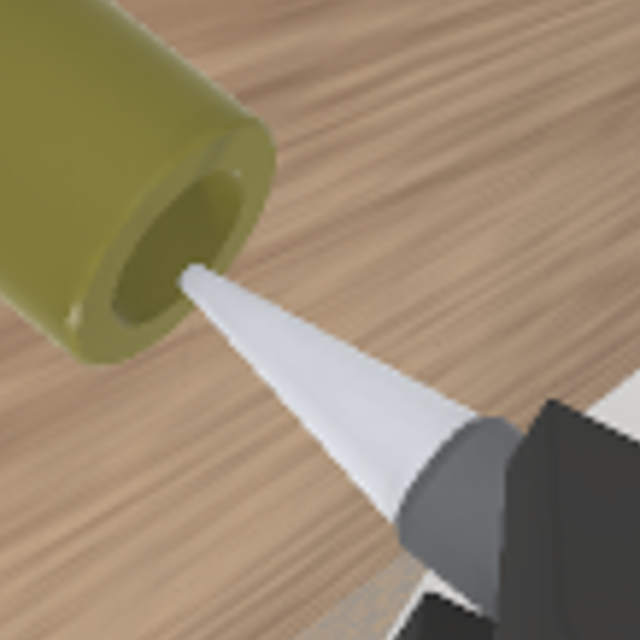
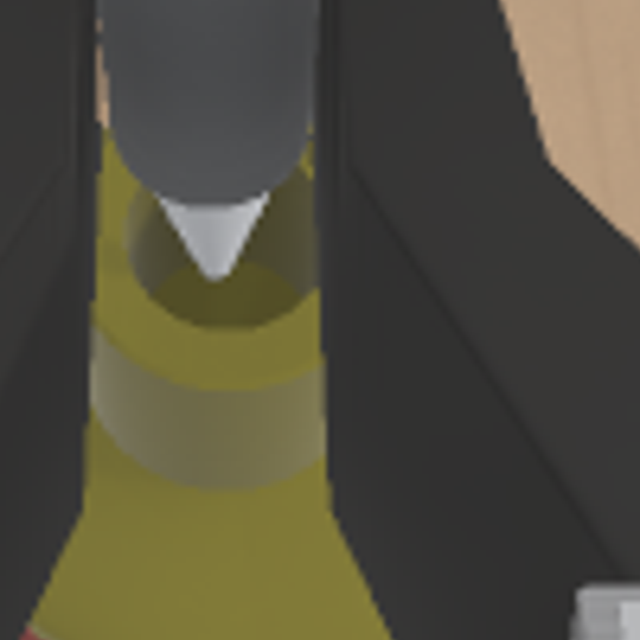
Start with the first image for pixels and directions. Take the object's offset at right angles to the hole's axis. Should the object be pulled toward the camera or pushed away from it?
pushed
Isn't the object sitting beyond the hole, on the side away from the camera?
No
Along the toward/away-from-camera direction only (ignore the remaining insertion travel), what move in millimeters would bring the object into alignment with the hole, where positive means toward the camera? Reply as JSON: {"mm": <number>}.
{"mm": -3}
